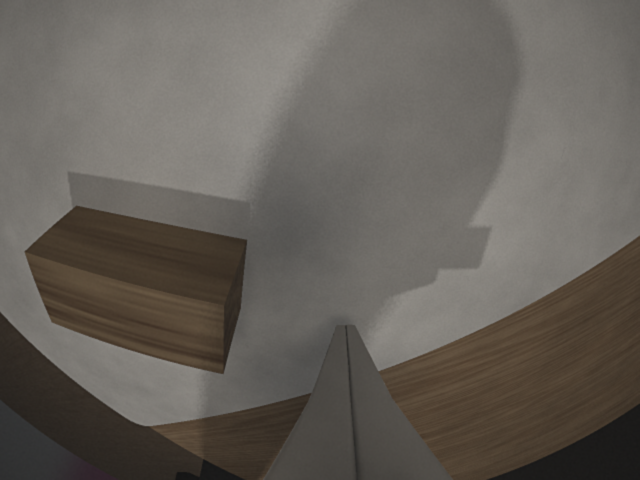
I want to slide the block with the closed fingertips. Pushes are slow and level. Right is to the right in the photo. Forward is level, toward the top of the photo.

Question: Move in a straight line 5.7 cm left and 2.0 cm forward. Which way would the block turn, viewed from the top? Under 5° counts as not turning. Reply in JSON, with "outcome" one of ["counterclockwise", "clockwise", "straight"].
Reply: {"outcome": "straight"}
